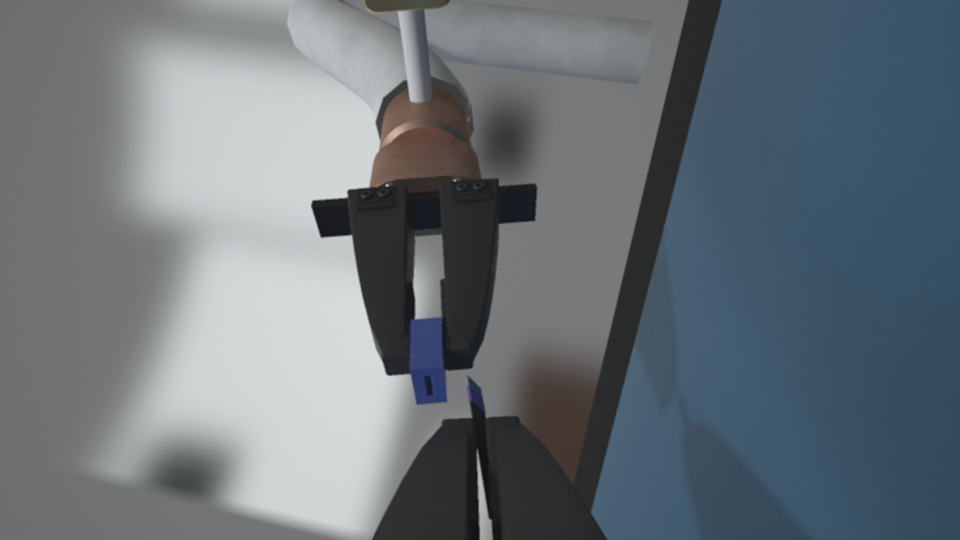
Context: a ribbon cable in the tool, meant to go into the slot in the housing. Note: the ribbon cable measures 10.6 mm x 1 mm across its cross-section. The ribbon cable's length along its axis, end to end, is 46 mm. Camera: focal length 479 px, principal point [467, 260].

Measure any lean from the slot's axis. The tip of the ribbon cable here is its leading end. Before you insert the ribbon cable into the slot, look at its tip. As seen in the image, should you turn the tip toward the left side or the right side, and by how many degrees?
The right side, 4.0 degrees

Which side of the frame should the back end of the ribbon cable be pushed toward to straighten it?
Left

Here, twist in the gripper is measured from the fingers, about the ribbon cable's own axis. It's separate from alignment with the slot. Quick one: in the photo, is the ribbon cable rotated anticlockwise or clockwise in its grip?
It's rotated anticlockwise in its grip.

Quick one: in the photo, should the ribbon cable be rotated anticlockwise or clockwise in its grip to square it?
It should be rotated clockwise in its grip.

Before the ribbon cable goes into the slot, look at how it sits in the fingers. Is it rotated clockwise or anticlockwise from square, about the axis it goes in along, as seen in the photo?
It's rotated anticlockwise from square.

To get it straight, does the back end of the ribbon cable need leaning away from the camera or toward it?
Toward the camera

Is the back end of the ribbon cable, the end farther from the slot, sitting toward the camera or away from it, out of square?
Away from it

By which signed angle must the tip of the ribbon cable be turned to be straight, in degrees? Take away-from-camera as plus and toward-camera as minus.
+2.0°

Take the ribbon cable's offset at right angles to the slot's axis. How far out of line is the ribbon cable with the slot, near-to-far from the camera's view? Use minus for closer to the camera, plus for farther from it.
-2.1 mm

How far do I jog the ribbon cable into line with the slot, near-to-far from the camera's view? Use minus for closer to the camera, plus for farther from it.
+2.1 mm

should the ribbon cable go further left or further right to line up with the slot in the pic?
further left

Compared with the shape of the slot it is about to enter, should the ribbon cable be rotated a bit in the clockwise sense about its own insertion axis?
Yes

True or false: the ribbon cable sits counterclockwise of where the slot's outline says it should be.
True.
